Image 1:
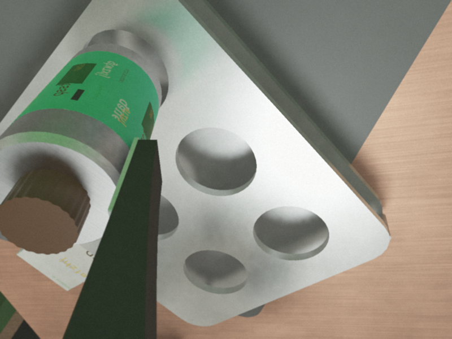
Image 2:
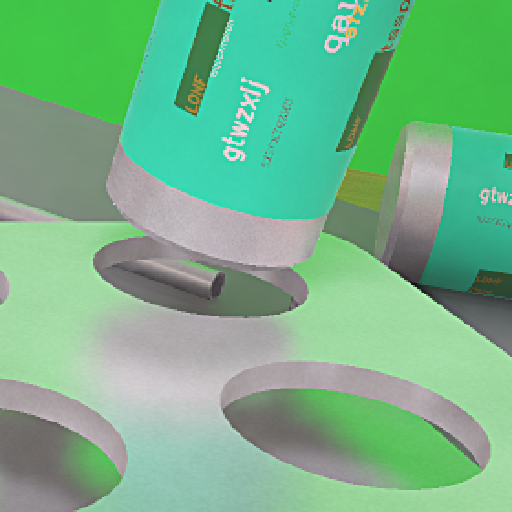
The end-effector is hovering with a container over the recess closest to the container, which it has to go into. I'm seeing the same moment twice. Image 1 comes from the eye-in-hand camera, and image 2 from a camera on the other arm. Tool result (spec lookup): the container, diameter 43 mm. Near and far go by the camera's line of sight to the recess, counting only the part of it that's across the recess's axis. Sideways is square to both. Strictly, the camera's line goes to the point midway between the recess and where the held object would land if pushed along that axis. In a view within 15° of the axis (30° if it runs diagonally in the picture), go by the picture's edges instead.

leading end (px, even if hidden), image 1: (115, 89)
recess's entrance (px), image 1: (123, 76)
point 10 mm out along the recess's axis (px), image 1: (115, 85)
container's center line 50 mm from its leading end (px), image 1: (81, 148)
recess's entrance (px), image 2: (200, 273)
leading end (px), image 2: (207, 222)
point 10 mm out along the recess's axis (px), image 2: (208, 226)
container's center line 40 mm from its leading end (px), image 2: (277, 24)
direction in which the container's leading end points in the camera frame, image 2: [-0.27, 0.81, 0.52]
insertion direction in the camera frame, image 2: [-0.12, 0.88, 0.47]
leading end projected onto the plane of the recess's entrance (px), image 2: (198, 275)
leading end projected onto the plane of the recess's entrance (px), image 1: (124, 79)

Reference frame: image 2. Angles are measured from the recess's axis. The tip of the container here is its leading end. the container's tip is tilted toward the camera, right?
no

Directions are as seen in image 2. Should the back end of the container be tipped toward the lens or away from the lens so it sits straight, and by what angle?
Away from the lens, 3°

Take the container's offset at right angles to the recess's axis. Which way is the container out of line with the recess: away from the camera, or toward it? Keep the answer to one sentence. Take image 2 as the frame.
It is out of line toward the camera.

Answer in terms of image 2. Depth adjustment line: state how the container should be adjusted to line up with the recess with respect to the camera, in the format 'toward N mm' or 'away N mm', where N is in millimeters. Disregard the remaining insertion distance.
away 1.3 mm

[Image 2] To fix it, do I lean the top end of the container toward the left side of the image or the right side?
Left side

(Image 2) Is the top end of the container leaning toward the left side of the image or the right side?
Right side
